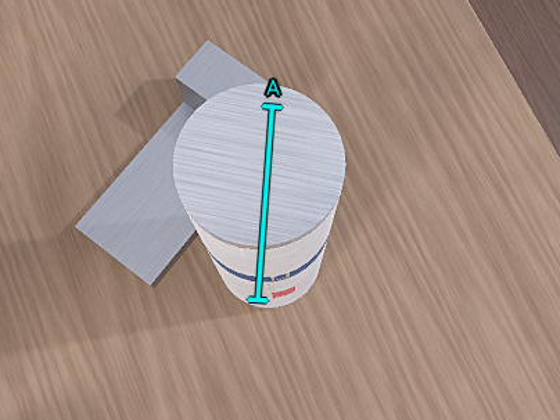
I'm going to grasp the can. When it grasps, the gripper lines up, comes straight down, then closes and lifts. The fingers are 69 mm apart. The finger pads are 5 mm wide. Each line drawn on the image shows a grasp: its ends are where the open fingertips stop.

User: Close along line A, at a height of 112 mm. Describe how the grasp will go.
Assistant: It's held firmly, and lifts cleanly.
